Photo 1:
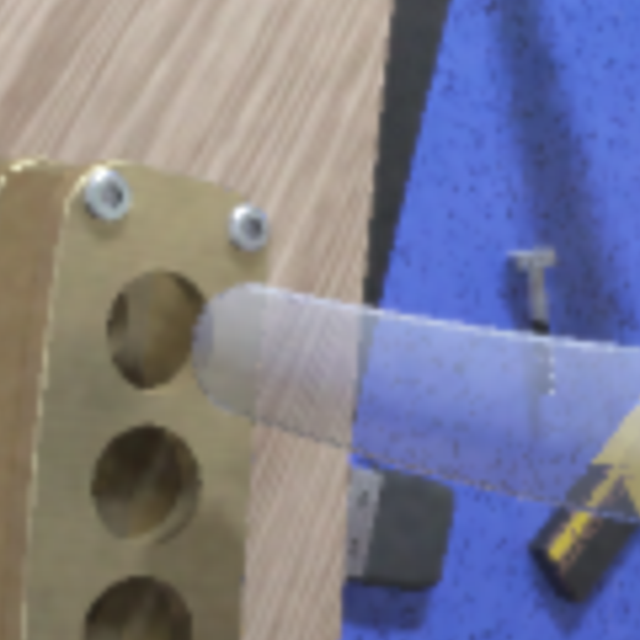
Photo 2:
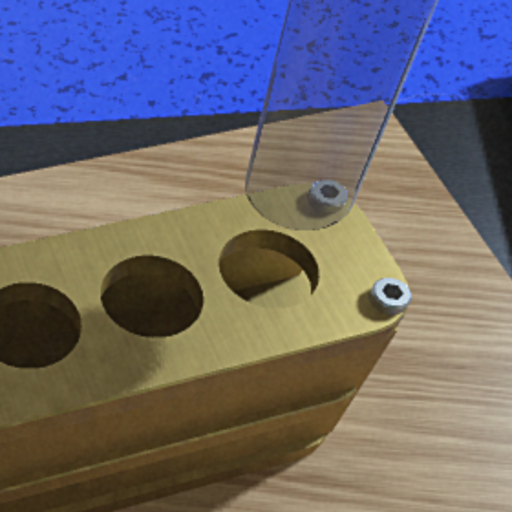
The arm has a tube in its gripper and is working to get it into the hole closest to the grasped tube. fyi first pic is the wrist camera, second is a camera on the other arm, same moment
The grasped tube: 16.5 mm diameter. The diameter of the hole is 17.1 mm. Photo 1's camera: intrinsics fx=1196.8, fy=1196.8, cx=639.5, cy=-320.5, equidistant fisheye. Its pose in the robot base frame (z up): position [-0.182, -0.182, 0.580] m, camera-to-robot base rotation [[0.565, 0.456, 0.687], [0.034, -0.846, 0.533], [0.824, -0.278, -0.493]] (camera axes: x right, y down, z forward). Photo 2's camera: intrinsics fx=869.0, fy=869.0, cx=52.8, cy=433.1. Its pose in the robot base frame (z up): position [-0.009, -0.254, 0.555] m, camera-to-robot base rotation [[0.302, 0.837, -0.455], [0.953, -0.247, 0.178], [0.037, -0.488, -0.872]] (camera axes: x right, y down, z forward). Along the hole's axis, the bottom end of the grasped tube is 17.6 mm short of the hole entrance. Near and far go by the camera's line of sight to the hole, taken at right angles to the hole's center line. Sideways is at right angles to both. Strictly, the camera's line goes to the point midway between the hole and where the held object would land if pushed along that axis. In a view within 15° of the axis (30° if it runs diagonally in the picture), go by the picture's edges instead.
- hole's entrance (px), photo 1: (162, 332)
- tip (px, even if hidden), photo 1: (242, 348)
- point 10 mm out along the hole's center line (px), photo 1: (206, 341)
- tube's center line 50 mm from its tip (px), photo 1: (578, 425)
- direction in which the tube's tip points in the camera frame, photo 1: [-0.83, 0.21, 0.51]
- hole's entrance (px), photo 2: (269, 267)
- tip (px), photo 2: (298, 192)
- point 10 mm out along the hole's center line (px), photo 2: (284, 226)
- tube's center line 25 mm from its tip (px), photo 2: (343, 53)
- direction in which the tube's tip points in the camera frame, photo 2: [0.02, 0.45, 0.89]
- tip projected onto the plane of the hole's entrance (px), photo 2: (269, 267)
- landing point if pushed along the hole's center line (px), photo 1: (162, 332)

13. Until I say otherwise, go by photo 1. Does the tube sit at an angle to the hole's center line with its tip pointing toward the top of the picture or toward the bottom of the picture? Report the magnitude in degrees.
up, 4 degrees

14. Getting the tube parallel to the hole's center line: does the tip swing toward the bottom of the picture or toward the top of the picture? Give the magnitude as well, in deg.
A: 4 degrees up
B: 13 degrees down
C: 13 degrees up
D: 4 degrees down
D
